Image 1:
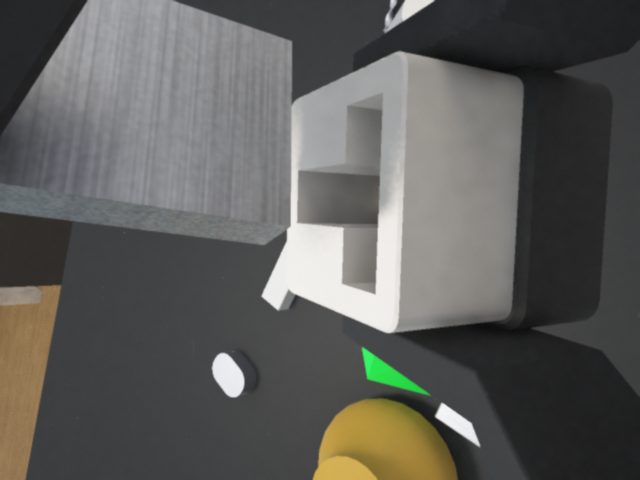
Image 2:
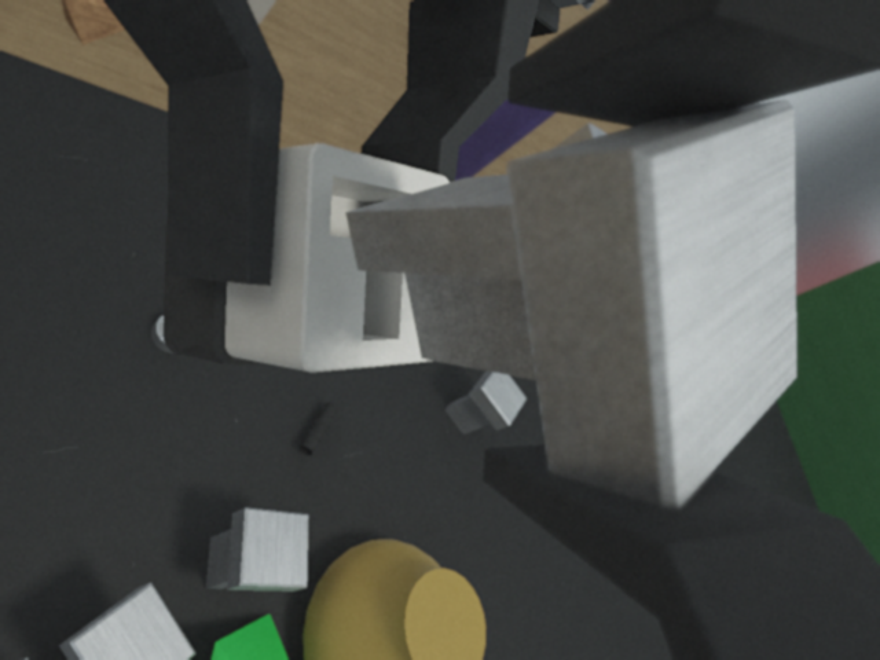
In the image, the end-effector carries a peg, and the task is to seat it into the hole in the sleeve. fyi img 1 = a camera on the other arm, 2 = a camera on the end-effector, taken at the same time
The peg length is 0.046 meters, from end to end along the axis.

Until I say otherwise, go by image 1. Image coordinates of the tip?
(255, 168)
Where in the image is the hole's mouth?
(331, 196)
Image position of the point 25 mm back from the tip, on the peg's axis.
(47, 126)
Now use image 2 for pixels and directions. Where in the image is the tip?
(425, 274)
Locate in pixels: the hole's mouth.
(385, 264)
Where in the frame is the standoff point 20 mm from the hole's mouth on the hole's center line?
(486, 269)
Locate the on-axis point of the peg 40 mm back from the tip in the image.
(684, 289)
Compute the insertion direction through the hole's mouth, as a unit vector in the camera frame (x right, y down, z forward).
[-0.79, -0.09, 0.61]
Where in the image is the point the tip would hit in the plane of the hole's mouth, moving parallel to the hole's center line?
(370, 271)
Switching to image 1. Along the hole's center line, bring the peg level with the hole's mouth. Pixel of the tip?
(328, 173)
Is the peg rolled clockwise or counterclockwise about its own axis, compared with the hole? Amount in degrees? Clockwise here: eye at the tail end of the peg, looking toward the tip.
Counterclockwise, 19°
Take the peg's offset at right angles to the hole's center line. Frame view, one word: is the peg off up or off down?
up
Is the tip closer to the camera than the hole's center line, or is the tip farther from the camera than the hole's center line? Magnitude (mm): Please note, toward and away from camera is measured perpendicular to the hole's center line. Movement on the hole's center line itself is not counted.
Farther, 1.4 mm
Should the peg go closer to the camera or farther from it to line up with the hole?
Closer
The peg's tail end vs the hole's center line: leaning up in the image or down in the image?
Up
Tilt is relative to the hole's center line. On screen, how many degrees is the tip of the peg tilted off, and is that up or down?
7°, down
